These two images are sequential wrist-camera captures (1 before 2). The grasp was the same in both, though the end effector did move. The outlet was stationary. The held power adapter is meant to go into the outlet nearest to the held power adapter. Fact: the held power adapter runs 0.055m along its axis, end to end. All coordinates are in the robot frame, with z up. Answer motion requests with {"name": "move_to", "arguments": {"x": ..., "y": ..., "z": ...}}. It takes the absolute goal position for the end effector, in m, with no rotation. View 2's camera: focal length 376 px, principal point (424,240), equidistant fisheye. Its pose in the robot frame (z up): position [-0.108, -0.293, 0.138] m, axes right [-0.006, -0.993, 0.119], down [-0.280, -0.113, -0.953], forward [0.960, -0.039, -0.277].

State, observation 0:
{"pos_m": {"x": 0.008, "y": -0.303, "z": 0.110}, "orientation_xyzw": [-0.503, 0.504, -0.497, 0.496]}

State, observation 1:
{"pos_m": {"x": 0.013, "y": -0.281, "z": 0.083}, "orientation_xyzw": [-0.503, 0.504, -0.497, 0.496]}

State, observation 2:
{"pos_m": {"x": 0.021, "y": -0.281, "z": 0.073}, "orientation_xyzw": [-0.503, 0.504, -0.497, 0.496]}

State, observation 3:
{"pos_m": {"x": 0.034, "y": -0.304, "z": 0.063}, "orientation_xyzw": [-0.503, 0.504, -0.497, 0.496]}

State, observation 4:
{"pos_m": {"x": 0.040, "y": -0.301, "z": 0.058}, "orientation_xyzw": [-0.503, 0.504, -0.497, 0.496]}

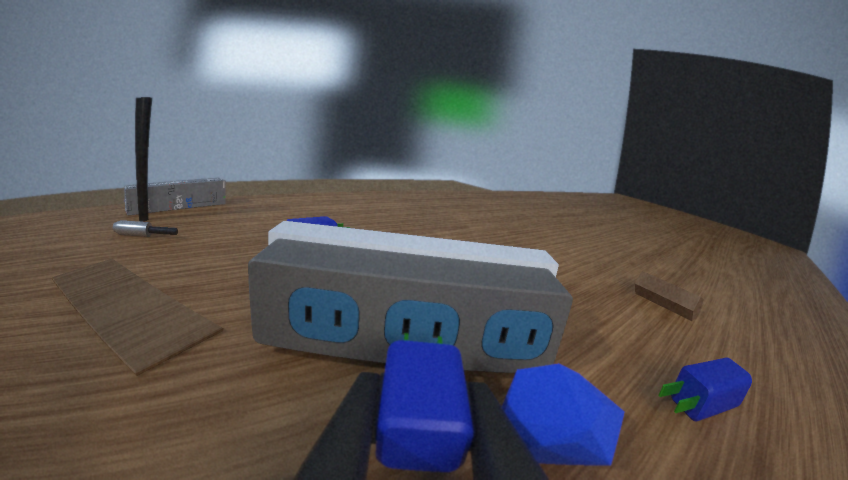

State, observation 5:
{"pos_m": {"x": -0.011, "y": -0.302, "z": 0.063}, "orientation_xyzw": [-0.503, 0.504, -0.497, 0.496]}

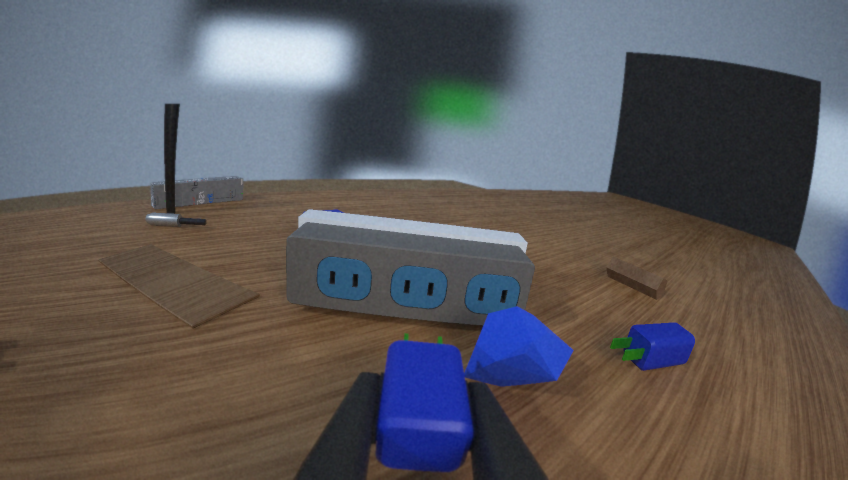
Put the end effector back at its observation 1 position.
{"name": "move_to", "arguments": {"x": 0.013, "y": -0.281, "z": 0.083}}
